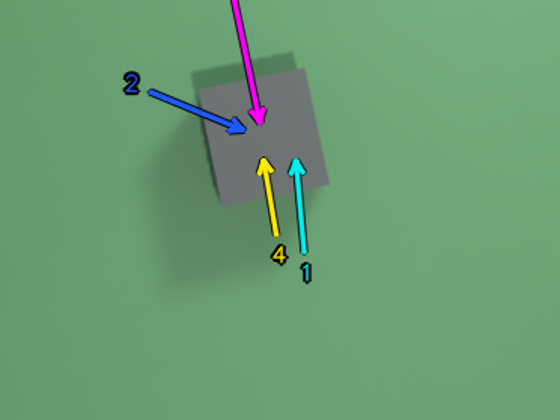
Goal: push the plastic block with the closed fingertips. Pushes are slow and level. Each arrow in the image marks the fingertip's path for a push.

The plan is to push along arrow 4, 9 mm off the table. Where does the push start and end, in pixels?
From [276, 234] to [263, 160]

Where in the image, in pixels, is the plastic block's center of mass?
[262, 139]

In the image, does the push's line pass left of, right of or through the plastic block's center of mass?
Through it

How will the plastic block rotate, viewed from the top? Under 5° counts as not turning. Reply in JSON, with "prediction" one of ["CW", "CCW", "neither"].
{"prediction": "neither"}
